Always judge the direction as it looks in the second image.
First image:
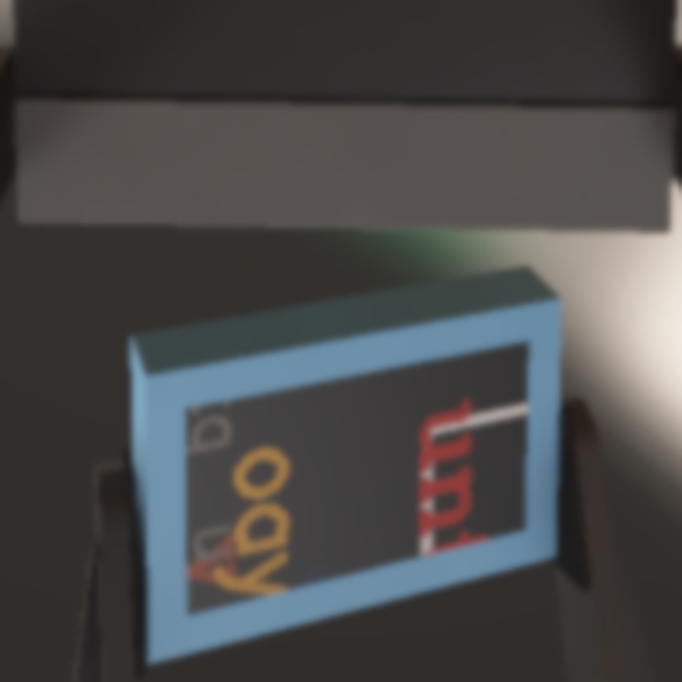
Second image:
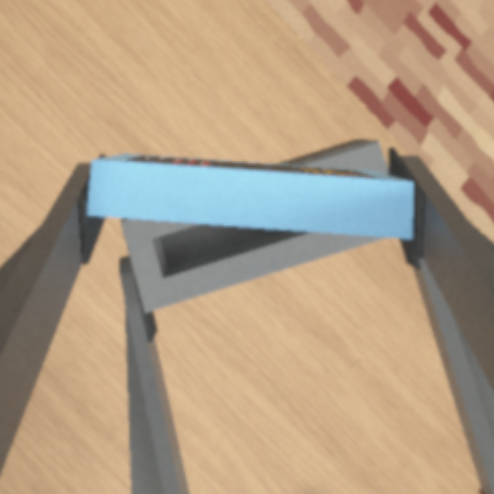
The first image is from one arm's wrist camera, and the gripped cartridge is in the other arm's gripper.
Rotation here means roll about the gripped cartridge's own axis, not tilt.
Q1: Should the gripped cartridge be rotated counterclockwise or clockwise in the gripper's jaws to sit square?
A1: Counterclockwise
